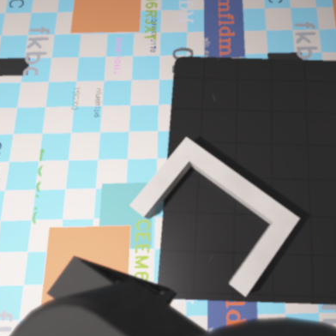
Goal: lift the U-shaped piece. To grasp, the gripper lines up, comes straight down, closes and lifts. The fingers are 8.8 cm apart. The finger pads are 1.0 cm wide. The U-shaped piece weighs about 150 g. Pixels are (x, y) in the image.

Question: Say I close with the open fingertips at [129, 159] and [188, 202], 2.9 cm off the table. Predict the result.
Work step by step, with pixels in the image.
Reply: Way in: clear.
Between the pads: nothing. They close 0.7 cm short of it.
Answer: The fingers miss it, and close on air.
